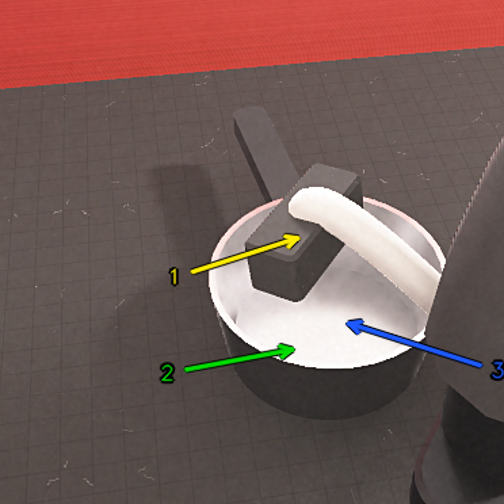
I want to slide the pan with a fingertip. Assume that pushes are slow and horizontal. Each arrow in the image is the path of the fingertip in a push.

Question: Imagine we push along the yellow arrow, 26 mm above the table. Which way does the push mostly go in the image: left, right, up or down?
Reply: right

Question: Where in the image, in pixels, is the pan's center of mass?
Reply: (323, 306)

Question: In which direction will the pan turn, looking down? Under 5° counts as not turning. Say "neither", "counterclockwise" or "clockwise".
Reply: clockwise
